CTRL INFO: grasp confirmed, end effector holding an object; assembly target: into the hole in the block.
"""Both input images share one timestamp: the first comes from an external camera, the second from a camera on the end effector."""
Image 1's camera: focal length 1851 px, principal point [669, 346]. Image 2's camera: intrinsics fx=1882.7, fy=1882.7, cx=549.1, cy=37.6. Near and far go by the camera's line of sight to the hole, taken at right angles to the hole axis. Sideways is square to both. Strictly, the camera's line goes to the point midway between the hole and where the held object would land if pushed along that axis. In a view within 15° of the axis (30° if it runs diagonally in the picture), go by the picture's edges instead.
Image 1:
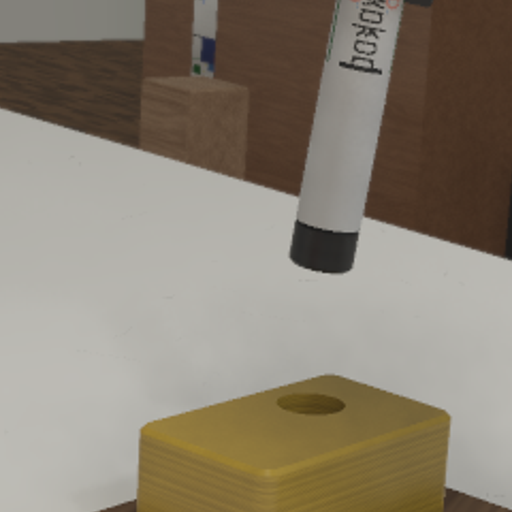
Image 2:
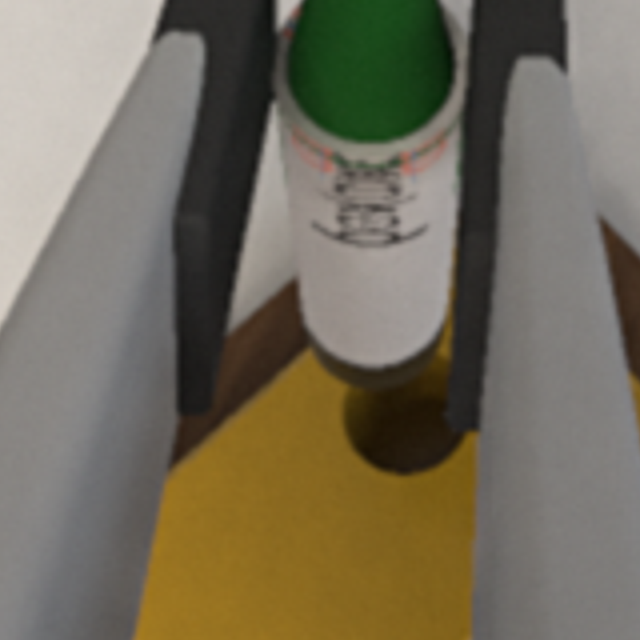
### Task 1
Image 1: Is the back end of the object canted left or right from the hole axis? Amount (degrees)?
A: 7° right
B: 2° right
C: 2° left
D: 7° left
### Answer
A
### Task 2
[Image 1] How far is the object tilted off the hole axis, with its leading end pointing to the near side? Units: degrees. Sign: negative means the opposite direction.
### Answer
1
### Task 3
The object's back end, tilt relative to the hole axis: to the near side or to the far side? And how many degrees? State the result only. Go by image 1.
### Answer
Far side, 1°
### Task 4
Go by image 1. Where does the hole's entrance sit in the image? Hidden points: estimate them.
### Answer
[310, 403]
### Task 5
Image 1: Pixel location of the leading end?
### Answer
[320, 265]
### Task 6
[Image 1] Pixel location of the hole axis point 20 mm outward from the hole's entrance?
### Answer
[315, 333]
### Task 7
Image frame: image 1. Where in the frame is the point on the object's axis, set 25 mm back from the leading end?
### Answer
[337, 175]
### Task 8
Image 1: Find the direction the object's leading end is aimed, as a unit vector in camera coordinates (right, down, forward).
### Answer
[-0.23, 0.95, 0.23]
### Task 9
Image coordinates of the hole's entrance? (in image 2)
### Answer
[407, 409]
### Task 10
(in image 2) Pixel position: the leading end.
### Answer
[375, 323]
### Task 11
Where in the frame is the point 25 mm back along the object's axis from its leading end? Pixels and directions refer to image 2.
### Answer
[374, 258]
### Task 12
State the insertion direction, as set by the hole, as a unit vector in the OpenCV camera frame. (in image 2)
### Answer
[0.03, 0.42, 0.91]
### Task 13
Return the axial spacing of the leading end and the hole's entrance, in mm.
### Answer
39 mm
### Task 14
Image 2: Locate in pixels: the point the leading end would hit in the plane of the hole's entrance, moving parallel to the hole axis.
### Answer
[407, 401]
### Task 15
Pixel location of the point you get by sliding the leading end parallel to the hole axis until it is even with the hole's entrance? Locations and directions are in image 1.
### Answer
[310, 402]
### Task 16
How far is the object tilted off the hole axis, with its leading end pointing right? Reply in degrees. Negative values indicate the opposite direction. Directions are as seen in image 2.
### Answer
-6
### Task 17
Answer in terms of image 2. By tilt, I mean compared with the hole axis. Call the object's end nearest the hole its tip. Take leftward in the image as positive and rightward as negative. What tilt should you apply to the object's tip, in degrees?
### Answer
-6°
